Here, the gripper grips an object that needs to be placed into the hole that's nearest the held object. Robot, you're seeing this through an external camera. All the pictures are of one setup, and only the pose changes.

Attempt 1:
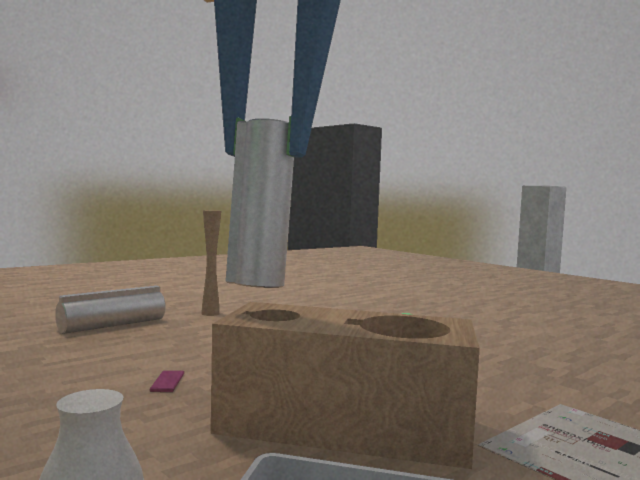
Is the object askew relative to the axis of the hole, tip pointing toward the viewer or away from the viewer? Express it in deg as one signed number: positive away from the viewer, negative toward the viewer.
-5

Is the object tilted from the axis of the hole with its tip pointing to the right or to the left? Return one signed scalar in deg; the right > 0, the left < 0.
-3
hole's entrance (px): (275, 315)
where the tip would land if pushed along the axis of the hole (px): (258, 313)

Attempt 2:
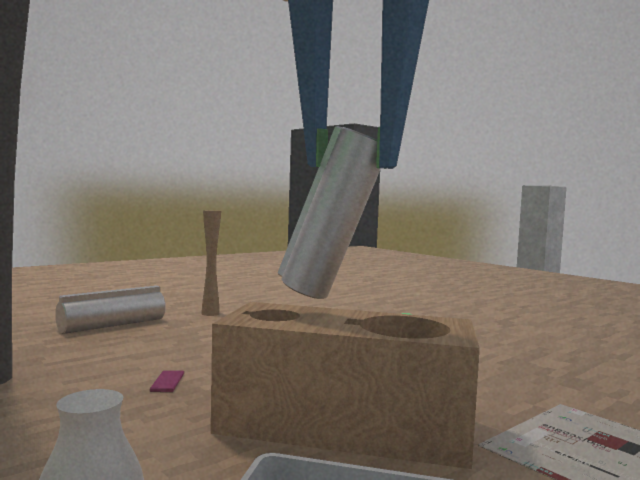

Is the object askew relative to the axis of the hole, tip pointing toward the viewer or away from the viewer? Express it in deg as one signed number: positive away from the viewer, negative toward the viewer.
5

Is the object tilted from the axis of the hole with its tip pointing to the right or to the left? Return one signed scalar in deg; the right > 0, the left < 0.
-20
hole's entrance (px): (275, 315)
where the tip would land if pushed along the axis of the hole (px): (303, 314)

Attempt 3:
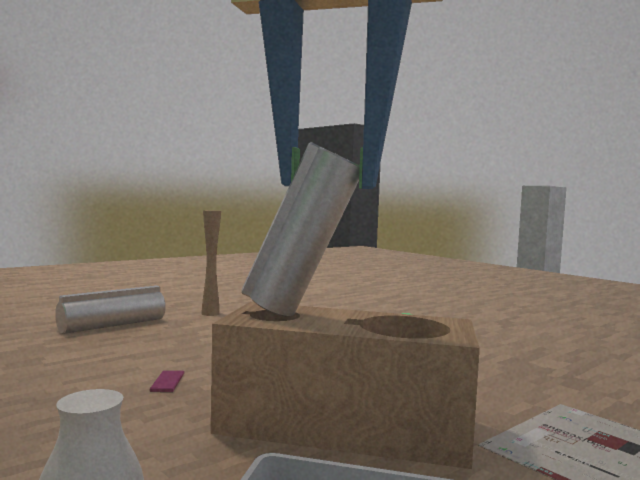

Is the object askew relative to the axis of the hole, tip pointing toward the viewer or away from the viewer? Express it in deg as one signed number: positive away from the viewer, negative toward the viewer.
7

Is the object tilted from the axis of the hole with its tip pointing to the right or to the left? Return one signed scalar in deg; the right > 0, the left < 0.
-23
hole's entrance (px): (275, 315)
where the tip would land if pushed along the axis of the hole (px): (271, 314)

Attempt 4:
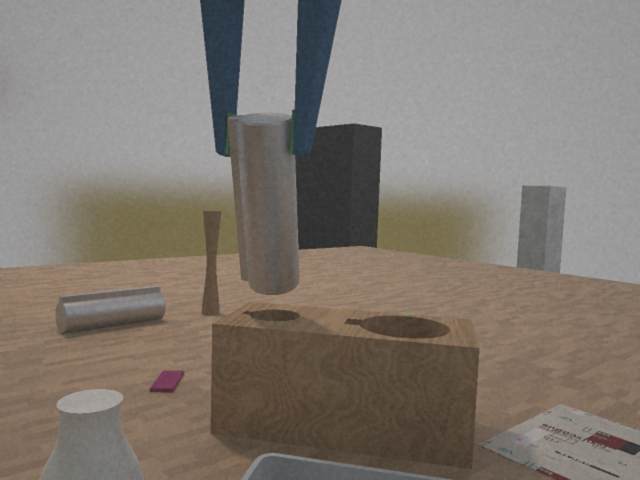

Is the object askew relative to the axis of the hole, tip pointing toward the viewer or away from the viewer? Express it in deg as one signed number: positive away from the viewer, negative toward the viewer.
18

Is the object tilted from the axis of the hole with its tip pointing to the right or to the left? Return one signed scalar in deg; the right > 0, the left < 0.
4
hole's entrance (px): (275, 315)
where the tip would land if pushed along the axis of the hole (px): (273, 316)

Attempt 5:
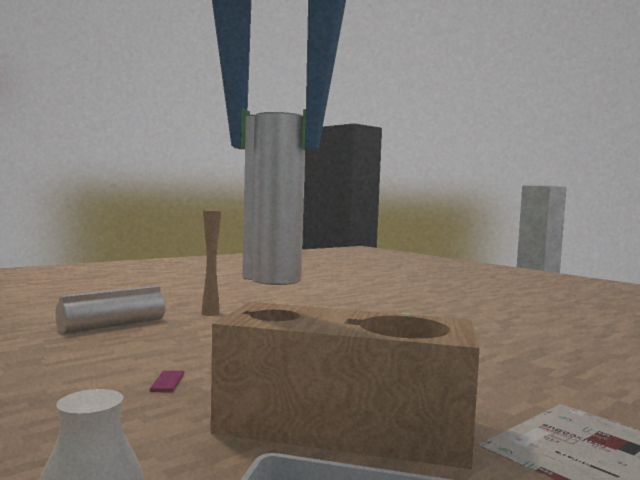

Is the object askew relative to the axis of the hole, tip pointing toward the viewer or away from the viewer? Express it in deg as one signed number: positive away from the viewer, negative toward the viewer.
0

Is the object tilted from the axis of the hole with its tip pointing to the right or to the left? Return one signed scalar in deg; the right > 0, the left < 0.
0
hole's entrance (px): (275, 315)
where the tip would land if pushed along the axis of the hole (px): (275, 315)

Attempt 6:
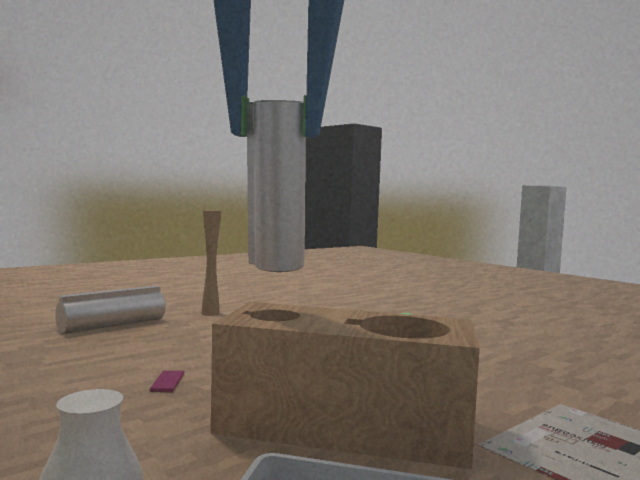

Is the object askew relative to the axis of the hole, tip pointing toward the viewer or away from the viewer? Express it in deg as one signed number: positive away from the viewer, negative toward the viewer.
5

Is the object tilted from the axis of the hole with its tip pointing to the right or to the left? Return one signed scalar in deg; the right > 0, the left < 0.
2
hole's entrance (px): (275, 315)
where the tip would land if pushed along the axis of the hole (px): (278, 312)

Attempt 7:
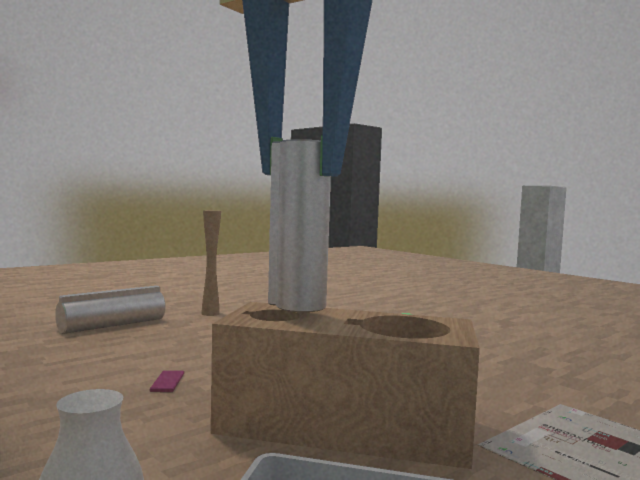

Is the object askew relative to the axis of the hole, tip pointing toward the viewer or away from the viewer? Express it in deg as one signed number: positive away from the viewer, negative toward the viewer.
0

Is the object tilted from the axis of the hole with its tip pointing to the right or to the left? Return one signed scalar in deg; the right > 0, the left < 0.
0
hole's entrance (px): (275, 315)
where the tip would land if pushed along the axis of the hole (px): (300, 317)

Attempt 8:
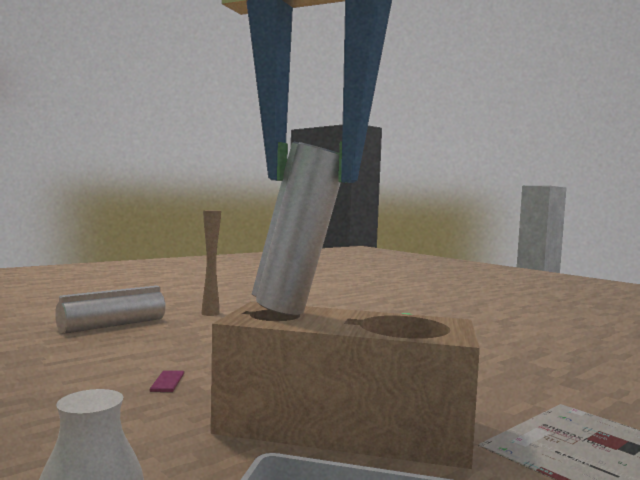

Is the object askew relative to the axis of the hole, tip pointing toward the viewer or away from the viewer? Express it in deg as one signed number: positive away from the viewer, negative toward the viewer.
3

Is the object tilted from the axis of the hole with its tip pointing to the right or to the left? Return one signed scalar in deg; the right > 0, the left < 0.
-13
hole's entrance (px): (275, 315)
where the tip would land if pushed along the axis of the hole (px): (279, 314)
